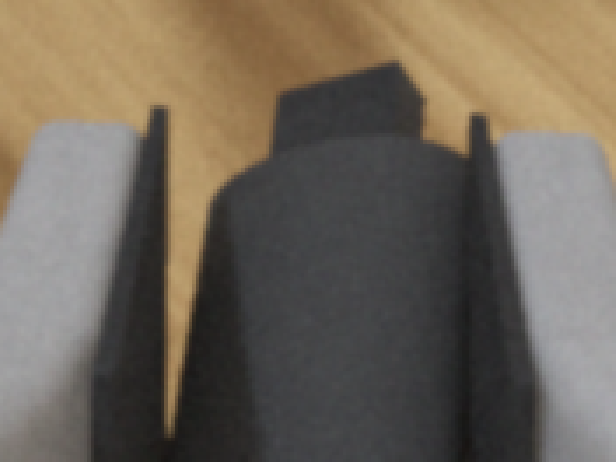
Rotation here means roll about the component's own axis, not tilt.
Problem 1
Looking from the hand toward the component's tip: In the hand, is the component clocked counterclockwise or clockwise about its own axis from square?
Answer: Counterclockwise
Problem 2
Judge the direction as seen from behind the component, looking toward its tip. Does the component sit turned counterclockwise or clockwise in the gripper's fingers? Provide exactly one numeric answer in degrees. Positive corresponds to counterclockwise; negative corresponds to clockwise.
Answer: +28.8
